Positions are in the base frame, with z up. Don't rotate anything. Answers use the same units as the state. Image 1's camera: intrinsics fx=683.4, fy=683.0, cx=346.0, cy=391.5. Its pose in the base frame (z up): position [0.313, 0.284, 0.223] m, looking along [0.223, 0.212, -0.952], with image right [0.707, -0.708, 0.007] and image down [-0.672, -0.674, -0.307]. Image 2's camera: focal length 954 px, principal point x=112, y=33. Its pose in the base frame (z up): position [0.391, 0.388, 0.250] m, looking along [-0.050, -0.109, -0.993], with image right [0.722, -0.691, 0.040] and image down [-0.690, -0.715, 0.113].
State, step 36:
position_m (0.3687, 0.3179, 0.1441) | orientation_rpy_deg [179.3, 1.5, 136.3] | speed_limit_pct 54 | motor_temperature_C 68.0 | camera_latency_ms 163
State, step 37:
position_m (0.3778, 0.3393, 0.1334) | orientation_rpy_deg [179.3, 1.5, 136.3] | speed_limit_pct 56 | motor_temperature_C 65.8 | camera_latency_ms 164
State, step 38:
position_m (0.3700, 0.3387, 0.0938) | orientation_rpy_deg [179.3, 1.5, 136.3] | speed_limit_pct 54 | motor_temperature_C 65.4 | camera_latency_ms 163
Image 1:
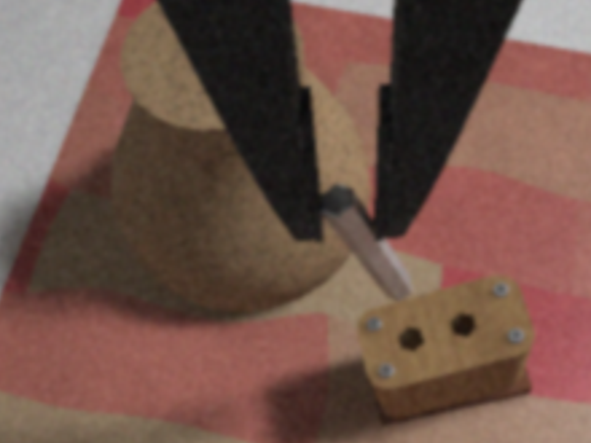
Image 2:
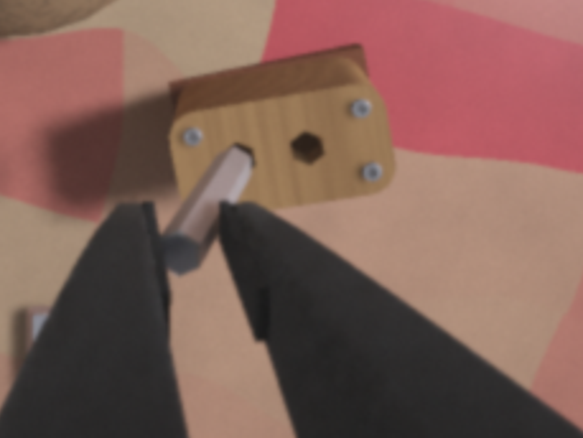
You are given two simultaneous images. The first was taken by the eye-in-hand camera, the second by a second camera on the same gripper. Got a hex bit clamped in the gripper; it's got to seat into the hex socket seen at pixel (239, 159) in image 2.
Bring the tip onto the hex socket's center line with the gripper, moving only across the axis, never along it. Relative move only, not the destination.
(-0.0029, -0.0049, 0.0000)
